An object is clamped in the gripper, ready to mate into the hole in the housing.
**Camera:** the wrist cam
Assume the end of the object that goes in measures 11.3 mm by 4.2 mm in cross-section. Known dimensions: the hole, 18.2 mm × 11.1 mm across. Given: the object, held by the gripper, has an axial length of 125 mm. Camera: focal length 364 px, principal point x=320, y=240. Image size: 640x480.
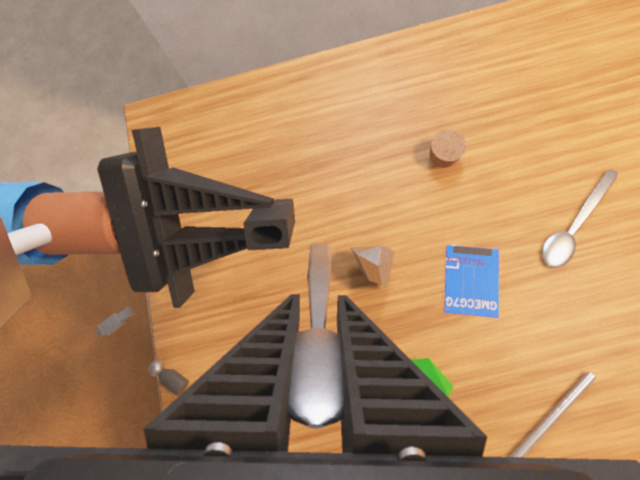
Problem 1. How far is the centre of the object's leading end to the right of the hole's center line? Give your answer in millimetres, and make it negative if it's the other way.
+31.1
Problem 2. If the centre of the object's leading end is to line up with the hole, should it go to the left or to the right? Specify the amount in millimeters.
31.1 mm left
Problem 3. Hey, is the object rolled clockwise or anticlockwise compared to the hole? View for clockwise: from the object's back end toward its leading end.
Clockwise
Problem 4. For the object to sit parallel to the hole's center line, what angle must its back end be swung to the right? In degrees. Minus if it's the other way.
0.0
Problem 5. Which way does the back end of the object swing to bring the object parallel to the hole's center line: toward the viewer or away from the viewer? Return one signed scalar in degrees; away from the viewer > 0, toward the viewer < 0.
0.0
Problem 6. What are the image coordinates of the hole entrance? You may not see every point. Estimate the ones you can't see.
x=266, y=235
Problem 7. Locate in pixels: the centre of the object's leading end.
x=319, y=244
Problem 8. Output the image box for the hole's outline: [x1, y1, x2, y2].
[251, 225, 282, 244]
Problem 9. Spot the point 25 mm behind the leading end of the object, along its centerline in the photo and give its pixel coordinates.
x=319, y=262
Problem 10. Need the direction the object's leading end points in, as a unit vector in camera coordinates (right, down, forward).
[0.01, -0.35, 0.94]
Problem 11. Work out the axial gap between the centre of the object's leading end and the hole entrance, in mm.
4.7
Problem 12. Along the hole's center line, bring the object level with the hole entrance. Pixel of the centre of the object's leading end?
x=320, y=241
